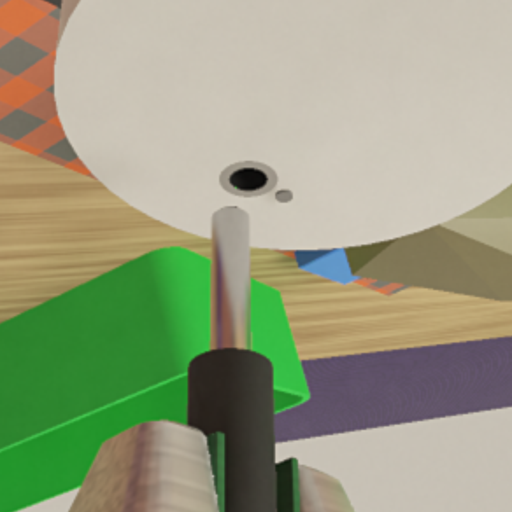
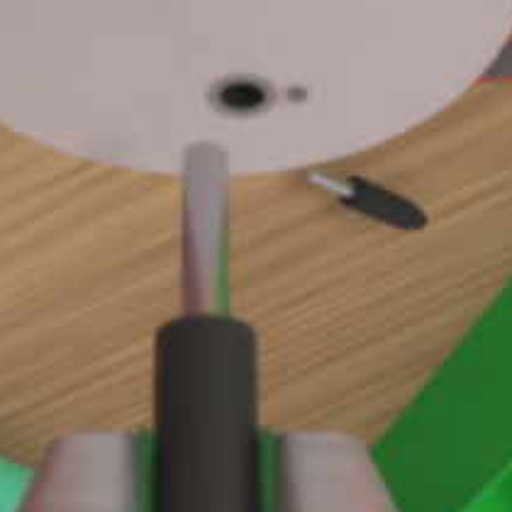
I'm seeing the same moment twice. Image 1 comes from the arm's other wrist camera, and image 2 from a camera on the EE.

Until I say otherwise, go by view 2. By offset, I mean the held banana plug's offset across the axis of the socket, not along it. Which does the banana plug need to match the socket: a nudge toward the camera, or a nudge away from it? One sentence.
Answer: It needs a nudge away from the camera.
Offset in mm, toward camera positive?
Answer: 1 mm
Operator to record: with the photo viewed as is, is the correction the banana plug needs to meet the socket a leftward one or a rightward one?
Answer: Rightward
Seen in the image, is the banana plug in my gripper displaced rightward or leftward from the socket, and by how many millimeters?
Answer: Leftward, 3 mm
